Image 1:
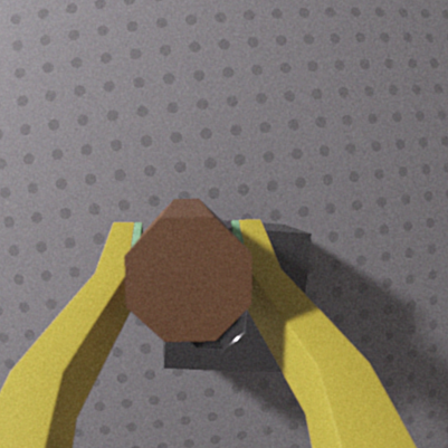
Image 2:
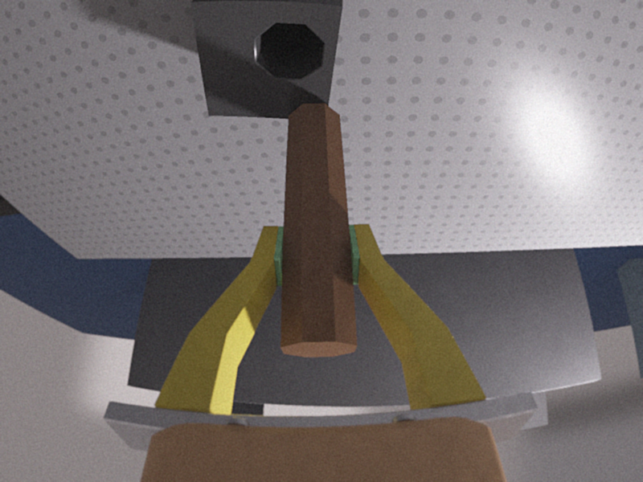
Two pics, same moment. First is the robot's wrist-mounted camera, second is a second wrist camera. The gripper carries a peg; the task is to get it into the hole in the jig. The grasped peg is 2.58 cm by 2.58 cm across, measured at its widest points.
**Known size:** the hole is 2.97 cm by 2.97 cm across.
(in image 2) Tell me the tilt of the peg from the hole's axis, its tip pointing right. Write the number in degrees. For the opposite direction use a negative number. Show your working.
Tip at [314, 122]
50 mm back along its center line: [315, 201]
If it were straight, that would be at [309, 201]
The difference has a component of 6.3 px right
At about 2.34 px/mm, that's 6.3 / 2.34 = 2.7 mm
Its back end leans asin(2.7 / 50) = 3° that way, so its tip points left
Answer: -3
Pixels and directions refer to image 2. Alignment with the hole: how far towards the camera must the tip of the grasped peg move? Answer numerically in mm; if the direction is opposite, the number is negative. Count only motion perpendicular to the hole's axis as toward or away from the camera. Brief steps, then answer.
Image 2: tip at [314, 122], hole at [289, 52]
Image 1: tip at [187, 228], hole at [212, 317]
Let g be the gap along the axis, d the offset away from image 2's camera, and s the offset to the right in image 2
s ≈ 15.7 mm
In image 2 it looks 33.4 mm out along the axis: 0.52 g + 0.85 d - 0.08 s = 33.4
In image 1 it looks -39.3 mm out along the axis: 0.29 g - 0.85 d - 0.44 s = -39.3
Solving: g = 2.8 mm, d = 39.1 mm
Answer: 39.1
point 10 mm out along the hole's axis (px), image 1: [215, 324]
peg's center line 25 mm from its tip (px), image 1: [187, 234]
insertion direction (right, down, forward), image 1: [-0.07, -0.12, 0.99]
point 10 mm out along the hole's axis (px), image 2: [286, 64]
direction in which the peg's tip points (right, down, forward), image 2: [-0.02, -0.87, 0.49]
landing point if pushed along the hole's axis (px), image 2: [314, 119]
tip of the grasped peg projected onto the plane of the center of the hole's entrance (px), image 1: [186, 228]
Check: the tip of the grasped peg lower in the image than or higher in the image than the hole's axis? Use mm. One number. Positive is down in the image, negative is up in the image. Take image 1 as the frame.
-40.5
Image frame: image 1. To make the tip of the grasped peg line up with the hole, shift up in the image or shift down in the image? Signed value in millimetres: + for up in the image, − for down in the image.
-40.5
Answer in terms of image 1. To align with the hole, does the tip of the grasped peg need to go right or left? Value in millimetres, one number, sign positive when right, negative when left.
11.5
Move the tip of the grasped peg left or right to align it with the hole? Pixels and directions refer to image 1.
right
